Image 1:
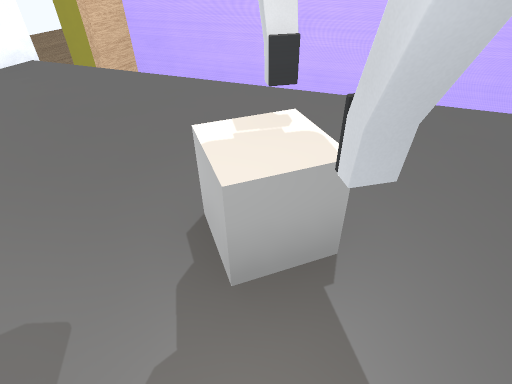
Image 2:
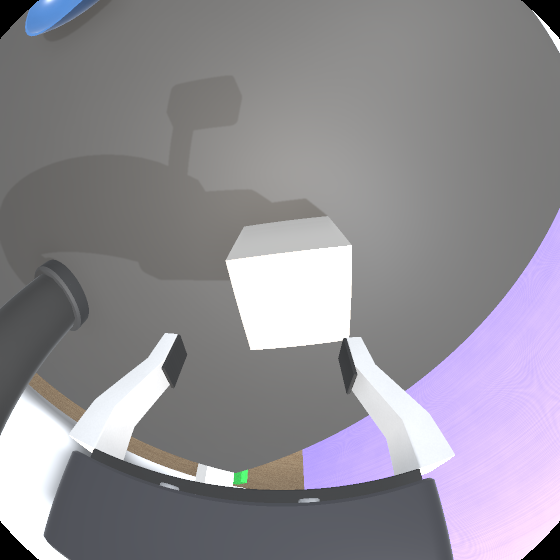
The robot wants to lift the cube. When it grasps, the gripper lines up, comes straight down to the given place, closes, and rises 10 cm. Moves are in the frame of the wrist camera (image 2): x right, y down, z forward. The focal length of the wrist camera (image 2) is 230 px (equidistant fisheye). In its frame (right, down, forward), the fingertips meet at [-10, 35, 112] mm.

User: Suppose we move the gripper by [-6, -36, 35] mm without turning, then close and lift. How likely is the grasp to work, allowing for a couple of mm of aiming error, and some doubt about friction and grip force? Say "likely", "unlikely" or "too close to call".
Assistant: unlikely
